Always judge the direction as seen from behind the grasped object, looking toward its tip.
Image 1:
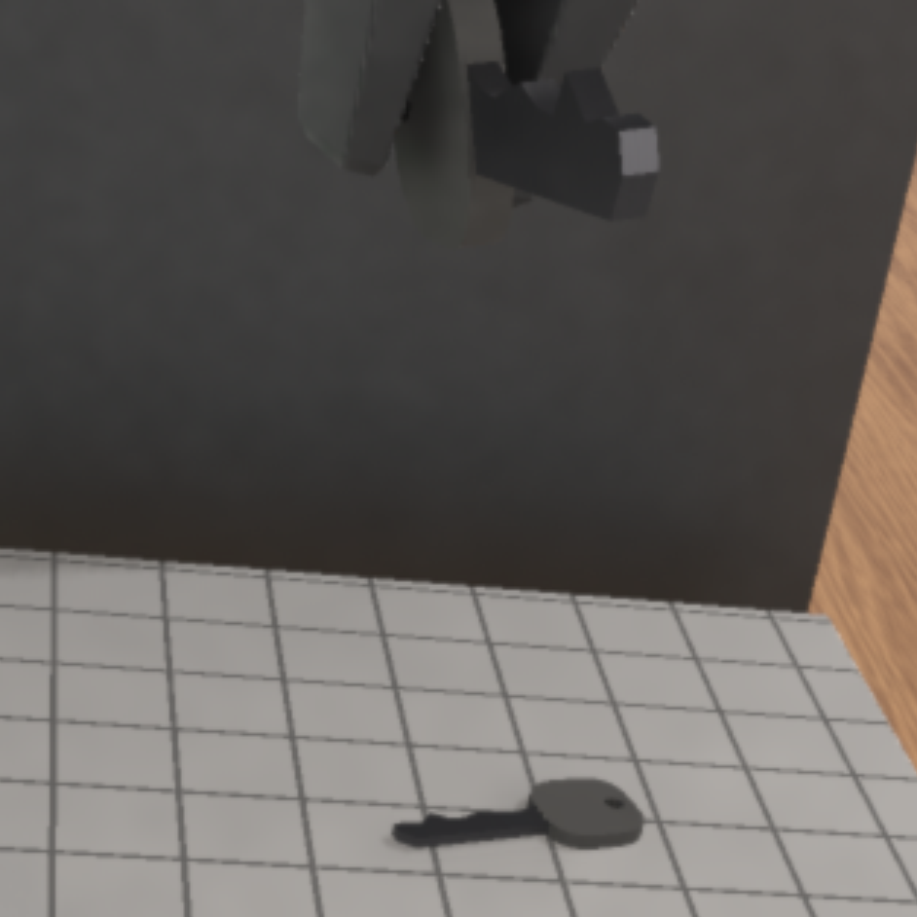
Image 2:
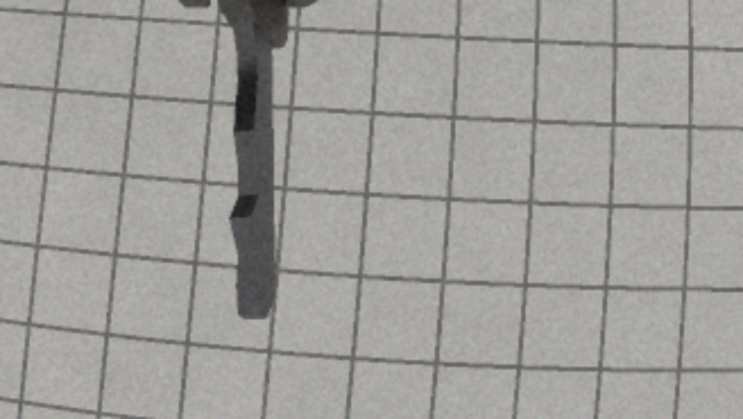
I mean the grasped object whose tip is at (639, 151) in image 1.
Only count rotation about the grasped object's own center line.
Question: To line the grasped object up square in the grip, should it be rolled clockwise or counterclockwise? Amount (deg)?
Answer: 20° counterclockwise
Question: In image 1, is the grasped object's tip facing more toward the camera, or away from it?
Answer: toward
